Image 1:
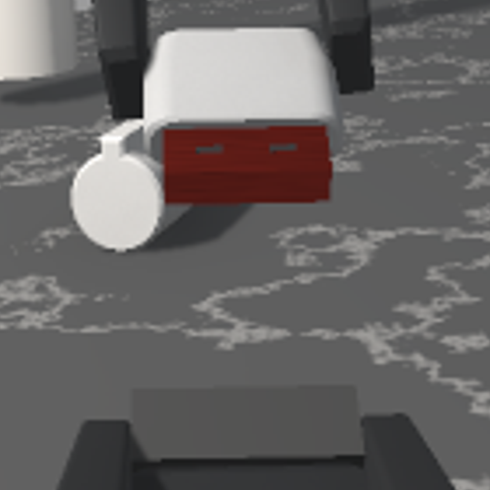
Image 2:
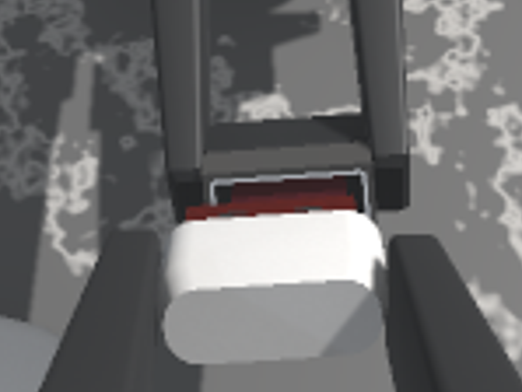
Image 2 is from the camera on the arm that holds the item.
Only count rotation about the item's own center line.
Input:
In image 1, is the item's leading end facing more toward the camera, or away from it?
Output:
Toward
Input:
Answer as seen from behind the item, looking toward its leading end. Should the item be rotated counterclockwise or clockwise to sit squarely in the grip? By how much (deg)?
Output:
Clockwise, 6 degrees
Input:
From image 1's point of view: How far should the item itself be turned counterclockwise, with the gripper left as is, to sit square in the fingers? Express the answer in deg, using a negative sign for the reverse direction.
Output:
6
